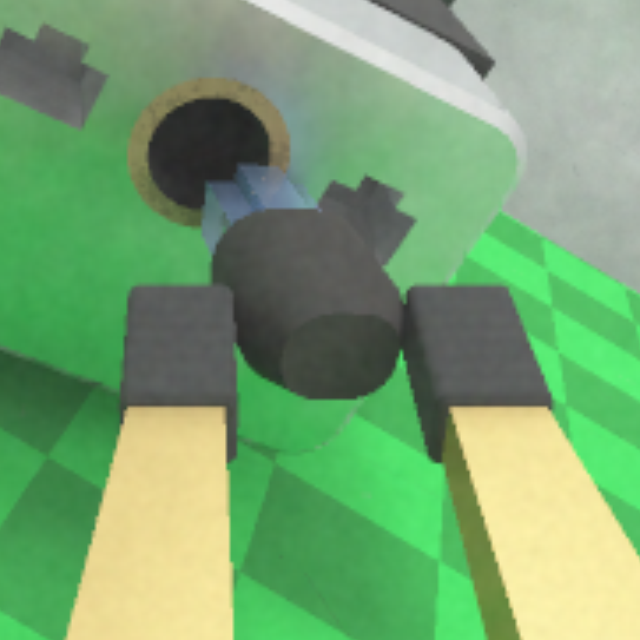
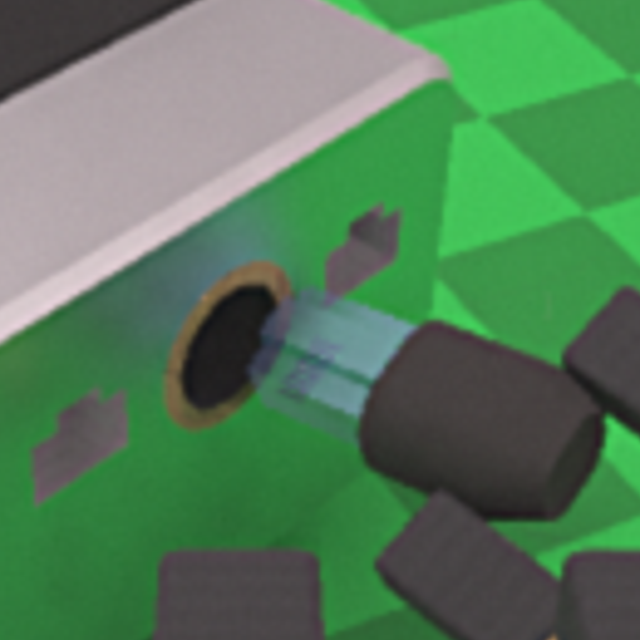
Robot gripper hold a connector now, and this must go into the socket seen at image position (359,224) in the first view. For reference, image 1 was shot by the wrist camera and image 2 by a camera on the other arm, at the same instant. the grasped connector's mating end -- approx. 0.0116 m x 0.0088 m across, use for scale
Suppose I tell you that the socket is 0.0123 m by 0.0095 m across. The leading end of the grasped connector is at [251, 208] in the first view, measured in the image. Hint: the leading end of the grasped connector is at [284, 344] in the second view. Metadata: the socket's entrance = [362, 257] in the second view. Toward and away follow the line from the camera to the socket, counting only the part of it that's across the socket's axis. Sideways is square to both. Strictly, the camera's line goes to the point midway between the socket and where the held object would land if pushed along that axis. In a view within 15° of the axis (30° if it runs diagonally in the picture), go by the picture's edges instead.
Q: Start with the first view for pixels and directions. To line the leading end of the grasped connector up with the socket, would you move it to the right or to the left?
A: Right
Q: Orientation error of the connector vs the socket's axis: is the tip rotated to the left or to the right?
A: Left
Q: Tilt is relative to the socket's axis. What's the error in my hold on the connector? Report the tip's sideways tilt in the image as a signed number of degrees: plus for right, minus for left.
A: -7°
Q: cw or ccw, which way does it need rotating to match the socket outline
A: cw
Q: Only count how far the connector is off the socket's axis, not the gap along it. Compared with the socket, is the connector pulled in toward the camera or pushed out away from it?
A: Pulled in
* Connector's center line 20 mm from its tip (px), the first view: [297, 285]
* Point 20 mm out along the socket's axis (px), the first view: [397, 310]
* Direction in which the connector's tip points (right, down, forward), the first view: [-0.20, -0.47, 0.86]
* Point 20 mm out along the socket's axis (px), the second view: [512, 341]
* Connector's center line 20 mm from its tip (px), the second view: [444, 411]
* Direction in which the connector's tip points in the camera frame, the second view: [-0.78, -0.40, 0.48]
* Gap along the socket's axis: 1 mm
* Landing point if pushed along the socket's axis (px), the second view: [277, 340]
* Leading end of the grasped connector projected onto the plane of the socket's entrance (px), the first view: [250, 204]
